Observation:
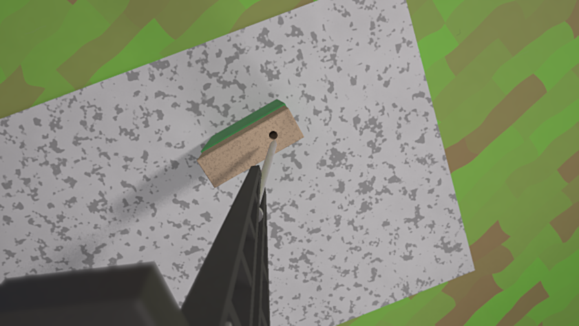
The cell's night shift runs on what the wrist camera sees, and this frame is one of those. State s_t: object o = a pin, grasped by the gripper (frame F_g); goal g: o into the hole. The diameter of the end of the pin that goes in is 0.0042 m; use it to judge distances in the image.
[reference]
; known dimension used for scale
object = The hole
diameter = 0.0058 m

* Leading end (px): (274, 140)
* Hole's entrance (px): (273, 135)
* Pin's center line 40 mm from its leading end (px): (264, 173)
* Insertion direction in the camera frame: [-0.11, -0.22, 0.97]

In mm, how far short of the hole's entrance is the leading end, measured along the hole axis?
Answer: Hard to tell from nearly end-on: roughly 0 to 19 mm. A look from the side would settle it.
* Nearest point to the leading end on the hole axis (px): (274, 137)
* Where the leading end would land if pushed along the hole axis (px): (273, 137)
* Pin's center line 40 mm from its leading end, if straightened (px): (280, 152)

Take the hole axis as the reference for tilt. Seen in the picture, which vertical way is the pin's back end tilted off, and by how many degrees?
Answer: Down, 16°

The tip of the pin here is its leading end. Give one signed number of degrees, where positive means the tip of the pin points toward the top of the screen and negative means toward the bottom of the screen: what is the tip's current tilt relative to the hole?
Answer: 16

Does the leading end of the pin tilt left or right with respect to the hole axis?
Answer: Right

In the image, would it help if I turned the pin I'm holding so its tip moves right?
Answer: No

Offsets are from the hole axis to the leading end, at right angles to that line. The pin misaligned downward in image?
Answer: Yes

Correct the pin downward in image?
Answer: No
